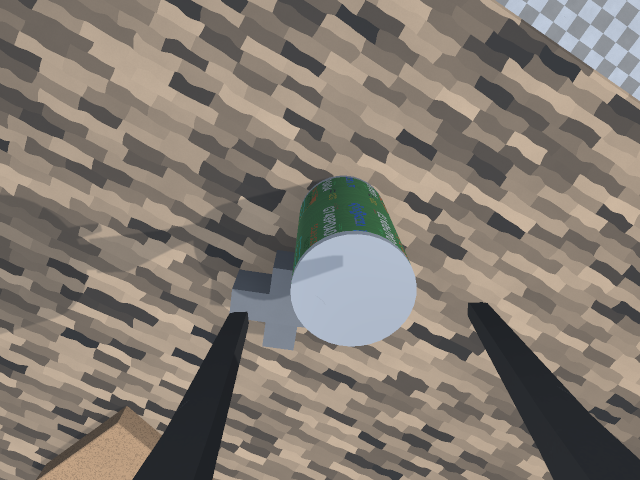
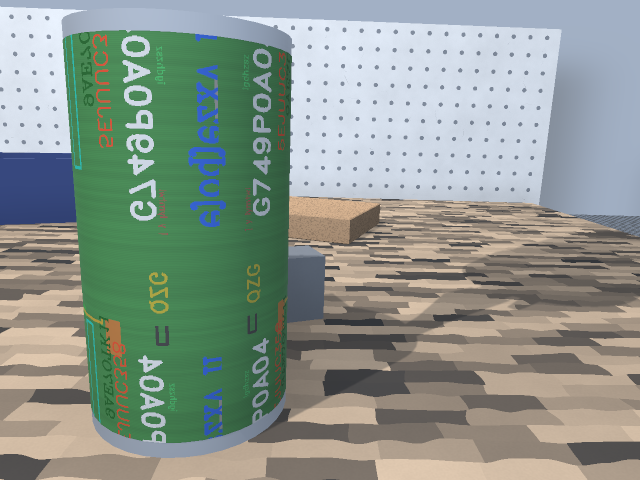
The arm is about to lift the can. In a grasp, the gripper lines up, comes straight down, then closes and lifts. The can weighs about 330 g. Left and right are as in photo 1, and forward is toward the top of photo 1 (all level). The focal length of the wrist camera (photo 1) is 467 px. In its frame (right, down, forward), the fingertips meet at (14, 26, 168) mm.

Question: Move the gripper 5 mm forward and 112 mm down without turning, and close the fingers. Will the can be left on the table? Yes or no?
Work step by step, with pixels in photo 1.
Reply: Open fingertips: (275, 208) and (411, 202)
Their height above the table: 80 mm
Way in: clear.
The fingers overlap it by 42 mm from their tips.
They meet a corner or a slope.
That's too steep for friction to hold.
Answer: Yes

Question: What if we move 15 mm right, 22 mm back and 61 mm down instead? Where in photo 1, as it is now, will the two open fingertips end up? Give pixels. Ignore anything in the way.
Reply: (297, 292) and (455, 285)

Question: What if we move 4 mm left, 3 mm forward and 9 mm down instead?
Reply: (241, 297) and (452, 288)

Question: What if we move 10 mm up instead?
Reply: (244, 332) and (476, 322)

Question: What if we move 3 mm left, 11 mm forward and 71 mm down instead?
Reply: (261, 223) and (421, 216)
